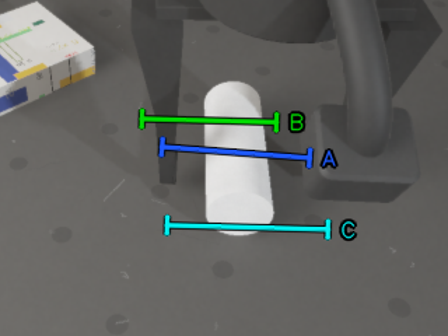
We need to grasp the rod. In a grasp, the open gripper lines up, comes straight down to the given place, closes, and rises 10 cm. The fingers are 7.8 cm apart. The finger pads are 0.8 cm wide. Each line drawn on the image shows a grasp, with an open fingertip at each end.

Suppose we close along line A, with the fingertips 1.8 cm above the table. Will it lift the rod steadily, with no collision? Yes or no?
Yes
